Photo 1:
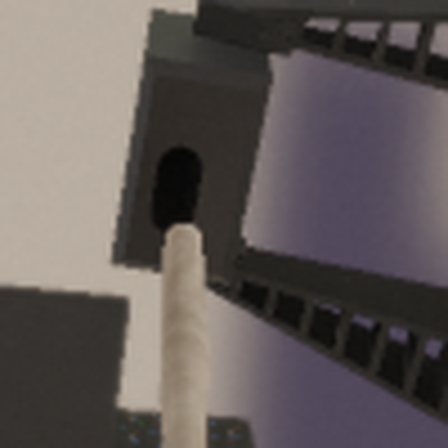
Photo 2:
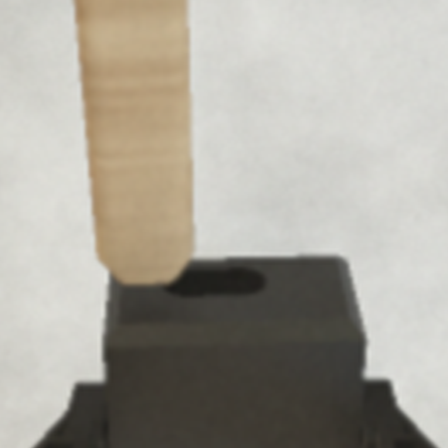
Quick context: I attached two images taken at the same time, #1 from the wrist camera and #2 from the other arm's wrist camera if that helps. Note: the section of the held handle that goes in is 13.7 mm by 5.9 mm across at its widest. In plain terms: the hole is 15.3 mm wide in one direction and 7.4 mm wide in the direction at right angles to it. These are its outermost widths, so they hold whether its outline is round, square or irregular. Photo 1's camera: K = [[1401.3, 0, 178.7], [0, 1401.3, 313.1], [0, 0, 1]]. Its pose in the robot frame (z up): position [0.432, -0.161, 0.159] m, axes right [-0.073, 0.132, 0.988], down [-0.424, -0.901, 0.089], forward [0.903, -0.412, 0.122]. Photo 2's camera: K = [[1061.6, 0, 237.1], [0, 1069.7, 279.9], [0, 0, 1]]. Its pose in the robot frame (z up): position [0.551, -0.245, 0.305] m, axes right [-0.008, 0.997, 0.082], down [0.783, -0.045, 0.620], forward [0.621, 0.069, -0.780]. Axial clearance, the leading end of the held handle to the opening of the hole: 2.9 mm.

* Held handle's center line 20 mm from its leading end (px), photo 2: [139, 148]
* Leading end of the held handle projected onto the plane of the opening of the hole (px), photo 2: [148, 293]
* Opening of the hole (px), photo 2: [214, 281]
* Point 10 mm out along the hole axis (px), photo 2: [213, 221]
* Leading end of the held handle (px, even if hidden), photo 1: [181, 253]
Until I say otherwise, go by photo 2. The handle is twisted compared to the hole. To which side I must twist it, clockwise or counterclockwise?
Clockwise
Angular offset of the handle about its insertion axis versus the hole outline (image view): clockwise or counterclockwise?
counterclockwise
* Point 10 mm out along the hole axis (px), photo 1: [174, 212]
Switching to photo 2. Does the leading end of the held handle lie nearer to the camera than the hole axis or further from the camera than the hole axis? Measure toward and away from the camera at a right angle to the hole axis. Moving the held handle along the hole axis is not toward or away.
Nearer
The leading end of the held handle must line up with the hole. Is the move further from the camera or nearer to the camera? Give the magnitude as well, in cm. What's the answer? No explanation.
Further, 0.2 cm
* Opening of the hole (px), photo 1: [176, 191]
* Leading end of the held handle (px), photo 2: [147, 276]
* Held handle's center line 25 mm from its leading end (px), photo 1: [182, 317]
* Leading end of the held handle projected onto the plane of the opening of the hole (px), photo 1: [181, 247]
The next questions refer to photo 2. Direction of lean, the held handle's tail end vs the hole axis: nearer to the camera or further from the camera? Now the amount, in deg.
Nearer, 1 degree
